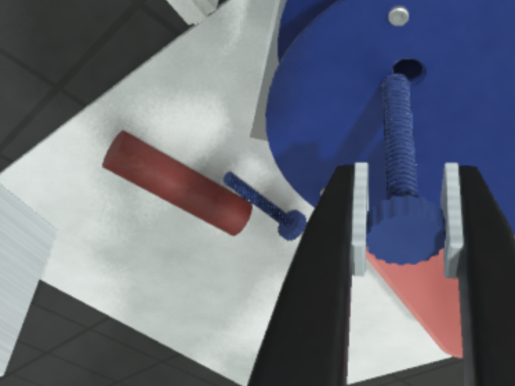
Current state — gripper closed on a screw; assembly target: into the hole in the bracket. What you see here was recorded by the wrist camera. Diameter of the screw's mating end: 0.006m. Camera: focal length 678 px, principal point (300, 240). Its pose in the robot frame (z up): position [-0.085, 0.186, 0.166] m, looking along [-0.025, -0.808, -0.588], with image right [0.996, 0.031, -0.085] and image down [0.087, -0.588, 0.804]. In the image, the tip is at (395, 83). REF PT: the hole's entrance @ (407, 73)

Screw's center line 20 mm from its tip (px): (399, 148)
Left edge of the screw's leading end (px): (382, 84)
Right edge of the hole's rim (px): (422, 72)
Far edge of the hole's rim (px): (407, 84)
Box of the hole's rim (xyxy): [392, 61, 422, 84]
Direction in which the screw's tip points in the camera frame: [0.05, -0.78, 0.62]
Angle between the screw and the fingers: 3°
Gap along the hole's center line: 0 mm
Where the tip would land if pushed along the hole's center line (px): (395, 82)
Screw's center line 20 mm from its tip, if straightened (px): (395, 151)

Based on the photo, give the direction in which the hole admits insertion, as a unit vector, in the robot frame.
[0.00, 0.00, -1.00]

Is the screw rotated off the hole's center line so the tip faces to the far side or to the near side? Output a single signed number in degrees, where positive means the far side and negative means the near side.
+2

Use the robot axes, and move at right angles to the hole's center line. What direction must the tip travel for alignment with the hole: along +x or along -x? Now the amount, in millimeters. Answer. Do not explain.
2 mm +x

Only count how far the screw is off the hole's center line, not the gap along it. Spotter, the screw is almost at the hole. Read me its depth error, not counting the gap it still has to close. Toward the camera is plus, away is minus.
-3 mm

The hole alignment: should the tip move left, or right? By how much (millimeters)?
3 mm right

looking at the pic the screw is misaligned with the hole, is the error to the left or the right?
to the left

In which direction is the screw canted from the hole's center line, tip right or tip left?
Left

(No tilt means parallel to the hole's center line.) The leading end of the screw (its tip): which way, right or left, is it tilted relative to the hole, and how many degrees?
Left, 2°

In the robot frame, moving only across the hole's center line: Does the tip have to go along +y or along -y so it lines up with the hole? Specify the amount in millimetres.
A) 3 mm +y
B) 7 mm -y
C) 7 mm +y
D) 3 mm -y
A

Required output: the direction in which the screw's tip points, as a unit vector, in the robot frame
[-0.04, -0.04, -1.00]

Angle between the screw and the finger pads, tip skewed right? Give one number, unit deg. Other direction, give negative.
-2
